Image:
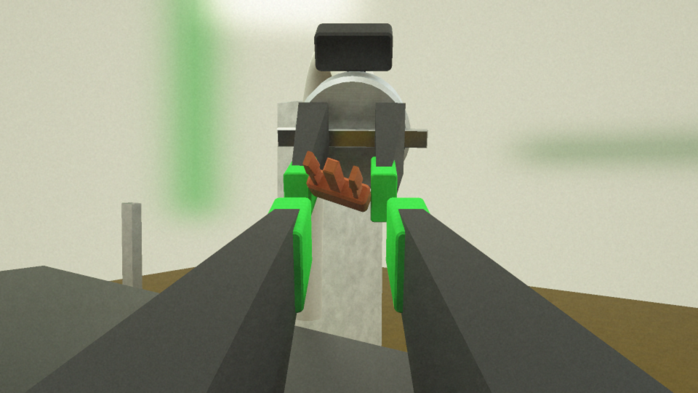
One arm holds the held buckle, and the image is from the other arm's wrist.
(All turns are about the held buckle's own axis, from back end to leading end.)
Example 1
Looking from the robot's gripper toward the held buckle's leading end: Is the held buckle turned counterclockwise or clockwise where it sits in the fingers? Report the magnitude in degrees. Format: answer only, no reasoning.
18° counterclockwise
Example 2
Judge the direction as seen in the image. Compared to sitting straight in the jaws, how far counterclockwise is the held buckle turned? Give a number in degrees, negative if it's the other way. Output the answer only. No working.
-18
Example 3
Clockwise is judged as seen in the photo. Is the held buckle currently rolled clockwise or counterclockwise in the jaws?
clockwise
